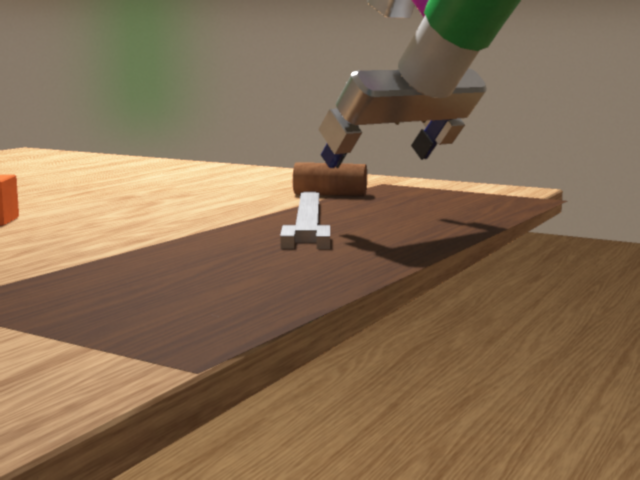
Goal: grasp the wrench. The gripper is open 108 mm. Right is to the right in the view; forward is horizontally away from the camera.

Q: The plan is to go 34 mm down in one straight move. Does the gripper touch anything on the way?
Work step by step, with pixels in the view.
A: Path of the gripper's tip: (375, 156) to (375, 190)
Height above the table: 64 mm to 31 mm
Nothing is in the way.
Answer: No
